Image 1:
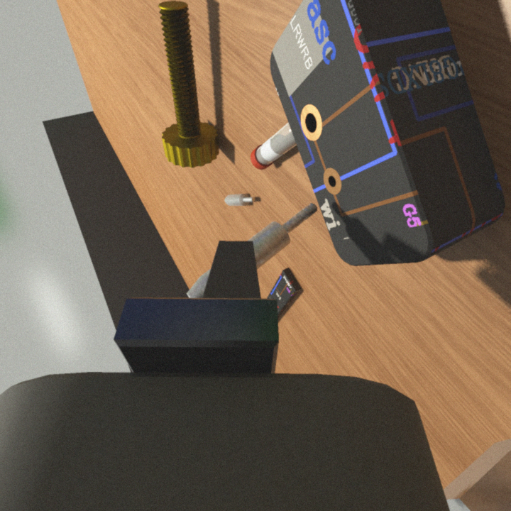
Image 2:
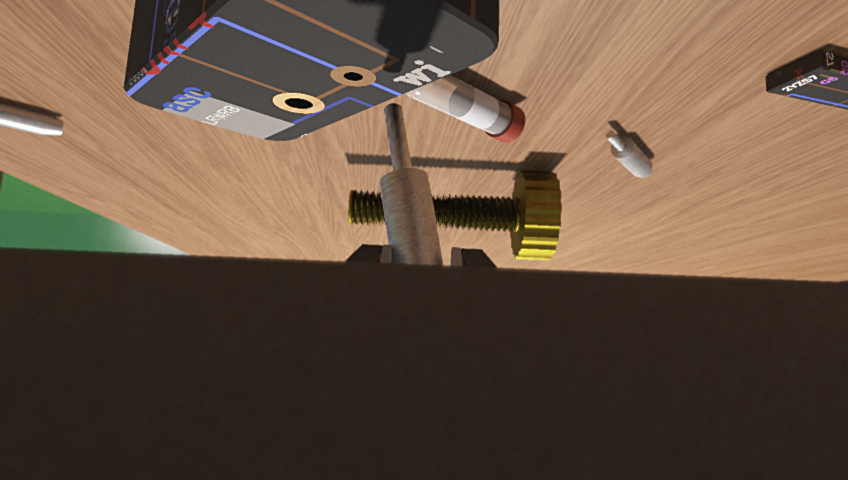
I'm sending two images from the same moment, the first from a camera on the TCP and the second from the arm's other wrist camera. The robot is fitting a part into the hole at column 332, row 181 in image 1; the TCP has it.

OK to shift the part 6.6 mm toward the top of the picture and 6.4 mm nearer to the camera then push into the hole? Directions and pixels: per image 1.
Not yet. Swing the part's rear end 15° toward the top of the picture, pivoting on its tip. Then make that move, and push it straight in.
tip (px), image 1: x=314, y=206
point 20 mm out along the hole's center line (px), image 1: x=287, y=197
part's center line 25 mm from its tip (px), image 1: x=266, y=243
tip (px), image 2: x=392, y=106
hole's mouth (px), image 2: x=353, y=76
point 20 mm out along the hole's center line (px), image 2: x=347, y=162
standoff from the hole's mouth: 6.8 mm
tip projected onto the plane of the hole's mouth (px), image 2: x=394, y=77
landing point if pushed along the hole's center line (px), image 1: x=328, y=201
